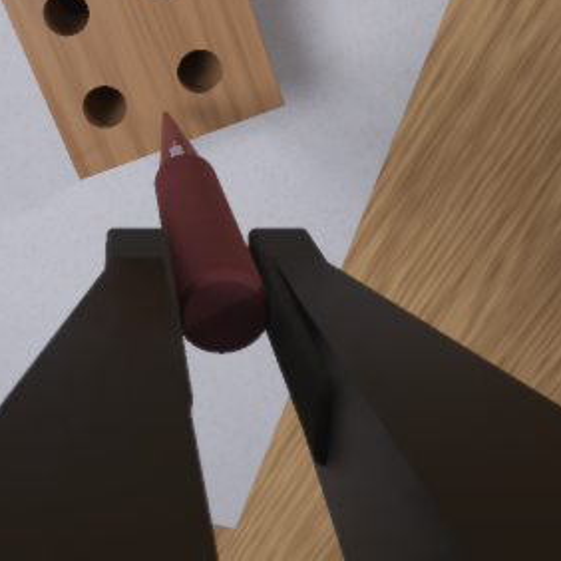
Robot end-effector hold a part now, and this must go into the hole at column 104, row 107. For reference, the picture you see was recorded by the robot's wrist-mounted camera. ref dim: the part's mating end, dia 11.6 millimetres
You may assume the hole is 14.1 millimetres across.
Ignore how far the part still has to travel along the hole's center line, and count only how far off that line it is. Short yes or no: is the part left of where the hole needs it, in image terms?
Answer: No
